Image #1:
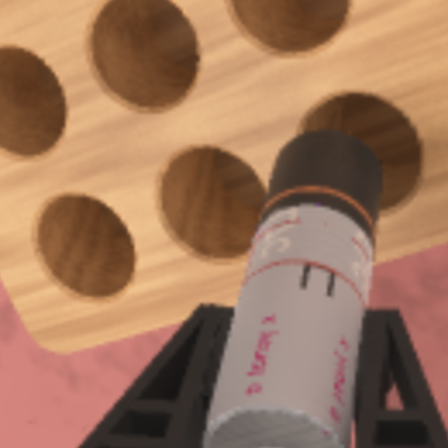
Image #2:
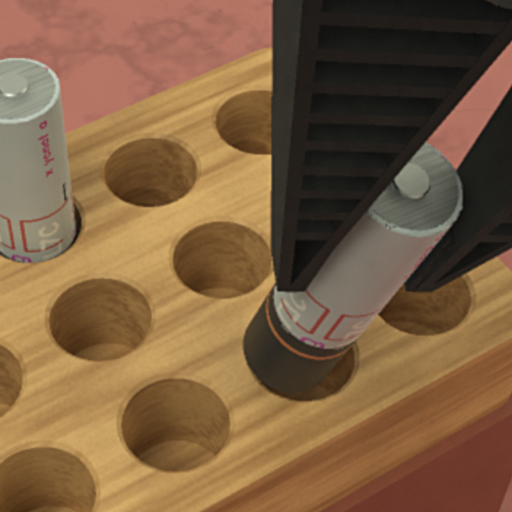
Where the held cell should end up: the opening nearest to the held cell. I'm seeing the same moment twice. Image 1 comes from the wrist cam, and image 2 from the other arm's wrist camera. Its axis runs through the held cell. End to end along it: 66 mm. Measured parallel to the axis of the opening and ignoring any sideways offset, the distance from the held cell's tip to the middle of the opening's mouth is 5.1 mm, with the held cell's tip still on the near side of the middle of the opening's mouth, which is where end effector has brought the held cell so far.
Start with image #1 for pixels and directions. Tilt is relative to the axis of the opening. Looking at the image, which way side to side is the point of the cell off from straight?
Left

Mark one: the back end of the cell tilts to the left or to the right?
right

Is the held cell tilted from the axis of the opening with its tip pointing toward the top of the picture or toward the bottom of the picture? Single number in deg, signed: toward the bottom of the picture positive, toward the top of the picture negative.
-12

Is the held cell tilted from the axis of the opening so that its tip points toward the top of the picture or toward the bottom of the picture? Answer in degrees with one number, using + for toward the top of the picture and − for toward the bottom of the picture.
12

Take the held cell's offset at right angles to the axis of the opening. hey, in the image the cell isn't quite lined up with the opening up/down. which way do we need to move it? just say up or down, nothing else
up
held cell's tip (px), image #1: (327, 175)
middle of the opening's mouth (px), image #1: (359, 155)
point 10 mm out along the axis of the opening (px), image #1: (340, 175)
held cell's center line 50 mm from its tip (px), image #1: (288, 379)
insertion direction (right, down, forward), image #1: [0.21, -0.21, 0.95]
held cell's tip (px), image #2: (287, 350)
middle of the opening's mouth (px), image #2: (302, 354)
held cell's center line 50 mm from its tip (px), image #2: (374, 229)
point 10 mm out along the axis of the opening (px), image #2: (305, 325)
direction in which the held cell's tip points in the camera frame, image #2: [-0.22, 0.45, 0.87]
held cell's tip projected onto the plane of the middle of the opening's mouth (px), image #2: (285, 365)
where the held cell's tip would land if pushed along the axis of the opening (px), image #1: (337, 165)

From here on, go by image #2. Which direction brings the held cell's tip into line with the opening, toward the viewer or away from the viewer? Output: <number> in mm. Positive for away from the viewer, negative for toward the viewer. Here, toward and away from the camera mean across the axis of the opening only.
3.1

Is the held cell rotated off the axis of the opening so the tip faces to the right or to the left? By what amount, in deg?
left, 14°

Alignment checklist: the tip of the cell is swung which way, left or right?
left
